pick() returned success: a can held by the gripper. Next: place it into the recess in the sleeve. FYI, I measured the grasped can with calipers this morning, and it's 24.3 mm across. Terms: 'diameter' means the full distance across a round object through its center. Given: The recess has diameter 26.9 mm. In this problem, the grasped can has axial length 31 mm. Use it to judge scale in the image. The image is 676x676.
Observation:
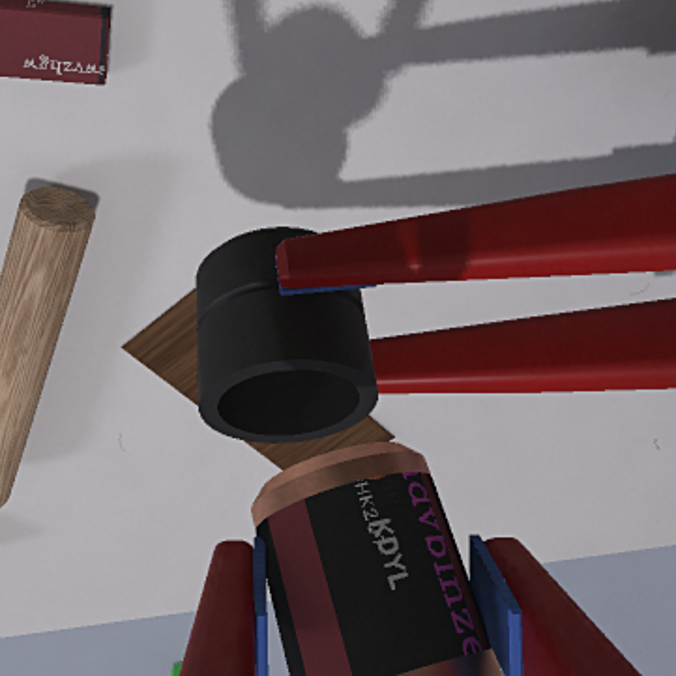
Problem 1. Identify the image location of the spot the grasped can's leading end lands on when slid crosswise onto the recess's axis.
(304, 565)
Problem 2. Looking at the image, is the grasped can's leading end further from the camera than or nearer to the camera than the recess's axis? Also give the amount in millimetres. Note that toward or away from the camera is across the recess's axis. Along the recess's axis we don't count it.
nearer, 38 mm
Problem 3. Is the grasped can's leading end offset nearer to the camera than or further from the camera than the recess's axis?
nearer
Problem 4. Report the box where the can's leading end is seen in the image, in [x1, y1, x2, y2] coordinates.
[262, 441, 405, 497]
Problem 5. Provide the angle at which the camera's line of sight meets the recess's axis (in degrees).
64°
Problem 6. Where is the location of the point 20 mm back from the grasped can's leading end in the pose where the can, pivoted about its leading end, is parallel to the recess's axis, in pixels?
(355, 638)
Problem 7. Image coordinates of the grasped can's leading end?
(333, 470)
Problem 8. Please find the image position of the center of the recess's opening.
(288, 404)
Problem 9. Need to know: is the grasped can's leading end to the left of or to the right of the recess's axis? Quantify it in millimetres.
right, 6 mm
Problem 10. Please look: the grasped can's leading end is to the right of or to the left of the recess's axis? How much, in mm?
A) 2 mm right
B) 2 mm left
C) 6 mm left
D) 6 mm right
D
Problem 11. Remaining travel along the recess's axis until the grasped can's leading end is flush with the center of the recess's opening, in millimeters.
28 mm
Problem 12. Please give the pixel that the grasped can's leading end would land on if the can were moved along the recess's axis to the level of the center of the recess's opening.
(311, 291)
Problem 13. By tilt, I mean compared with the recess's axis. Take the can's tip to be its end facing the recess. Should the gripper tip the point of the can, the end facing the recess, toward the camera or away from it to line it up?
Away from it
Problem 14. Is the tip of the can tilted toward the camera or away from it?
toward
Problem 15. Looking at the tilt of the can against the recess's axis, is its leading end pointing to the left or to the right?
left
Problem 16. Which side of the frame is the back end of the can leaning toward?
Right
